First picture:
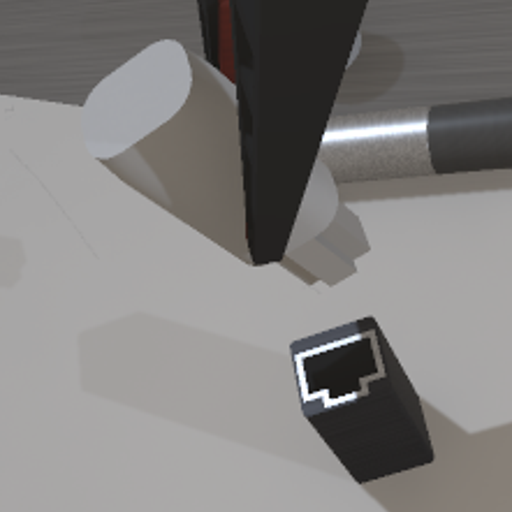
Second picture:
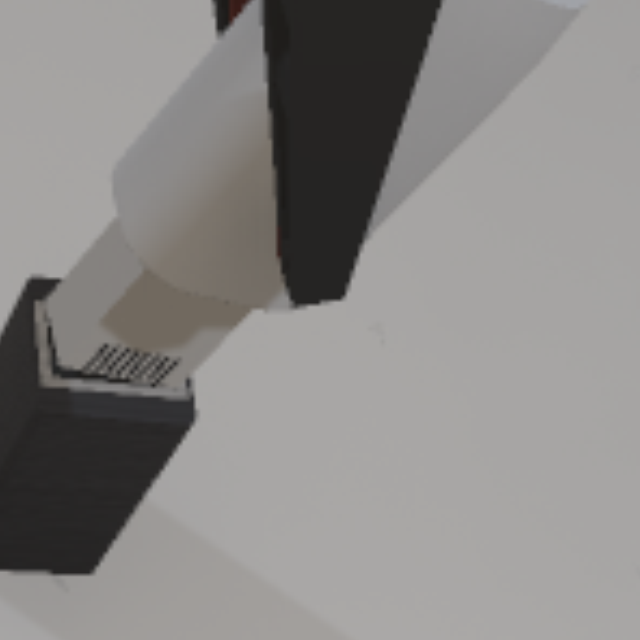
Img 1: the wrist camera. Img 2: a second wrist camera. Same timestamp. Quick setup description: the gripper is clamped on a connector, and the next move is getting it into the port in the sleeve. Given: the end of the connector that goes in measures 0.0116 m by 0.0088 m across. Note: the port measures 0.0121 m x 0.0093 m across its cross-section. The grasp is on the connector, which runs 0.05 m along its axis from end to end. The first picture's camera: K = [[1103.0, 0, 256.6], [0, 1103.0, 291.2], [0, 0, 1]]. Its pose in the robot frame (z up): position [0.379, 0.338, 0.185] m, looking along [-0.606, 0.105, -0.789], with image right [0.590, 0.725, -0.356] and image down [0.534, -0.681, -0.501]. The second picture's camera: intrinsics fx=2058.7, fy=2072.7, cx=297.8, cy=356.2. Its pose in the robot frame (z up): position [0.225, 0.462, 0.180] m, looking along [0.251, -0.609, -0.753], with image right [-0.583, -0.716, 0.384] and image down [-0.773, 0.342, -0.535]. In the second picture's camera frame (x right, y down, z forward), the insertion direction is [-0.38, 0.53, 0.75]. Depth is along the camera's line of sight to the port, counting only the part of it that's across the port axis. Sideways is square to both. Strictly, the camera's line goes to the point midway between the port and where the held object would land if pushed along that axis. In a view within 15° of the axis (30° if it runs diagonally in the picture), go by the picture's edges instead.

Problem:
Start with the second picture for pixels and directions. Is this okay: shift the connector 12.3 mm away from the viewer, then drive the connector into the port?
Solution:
Not yet. Swing the connector's tail end 9.0 deg to the left and 10.8 deg toward the viewer, pivoting on its bottom. Roll it 4.3 deg clockwise, as seen from its tail end. Then make that move, and guide it straight in.
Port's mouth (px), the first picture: (339, 365)
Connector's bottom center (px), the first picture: (334, 252)
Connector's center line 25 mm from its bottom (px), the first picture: (247, 185)
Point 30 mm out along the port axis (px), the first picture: (277, 272)
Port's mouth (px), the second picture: (111, 350)
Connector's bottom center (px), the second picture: (110, 346)
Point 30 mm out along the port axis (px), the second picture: (227, 151)
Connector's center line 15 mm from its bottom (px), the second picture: (209, 237)
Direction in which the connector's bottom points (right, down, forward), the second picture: [-0.57, 0.57, 0.60]
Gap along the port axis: 15.9 mm
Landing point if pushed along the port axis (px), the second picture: (54, 443)
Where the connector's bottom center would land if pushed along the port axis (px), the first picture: (363, 301)
